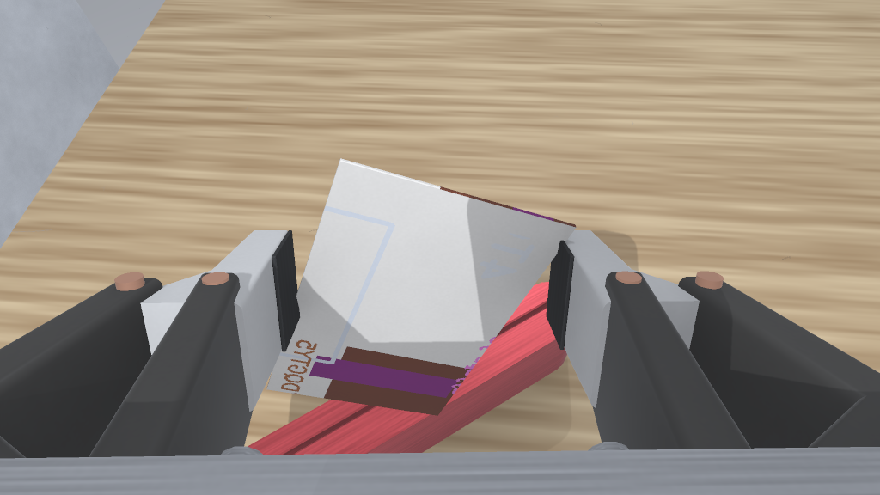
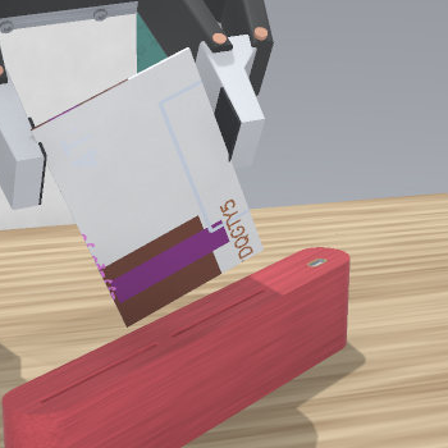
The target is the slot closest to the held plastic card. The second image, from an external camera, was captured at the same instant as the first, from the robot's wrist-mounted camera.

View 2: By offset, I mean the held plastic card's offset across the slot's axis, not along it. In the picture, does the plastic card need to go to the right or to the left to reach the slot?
It needs to go to the right.
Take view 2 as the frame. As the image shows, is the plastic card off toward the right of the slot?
No
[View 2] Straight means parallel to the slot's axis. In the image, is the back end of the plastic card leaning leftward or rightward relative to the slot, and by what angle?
Leftward, 17.1°
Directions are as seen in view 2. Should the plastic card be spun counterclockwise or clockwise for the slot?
Counterclockwise
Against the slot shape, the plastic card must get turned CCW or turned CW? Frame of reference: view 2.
CCW
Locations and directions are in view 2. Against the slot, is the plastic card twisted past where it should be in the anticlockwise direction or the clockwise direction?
clockwise
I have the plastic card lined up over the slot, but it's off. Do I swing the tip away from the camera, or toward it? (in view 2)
Toward the camera.
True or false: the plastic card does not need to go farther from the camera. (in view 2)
False
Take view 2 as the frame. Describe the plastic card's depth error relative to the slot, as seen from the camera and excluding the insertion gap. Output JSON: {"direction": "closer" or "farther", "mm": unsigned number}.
{"direction": "closer", "mm": 9.1}
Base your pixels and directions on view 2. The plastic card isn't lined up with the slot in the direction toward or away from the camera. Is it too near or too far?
Too near
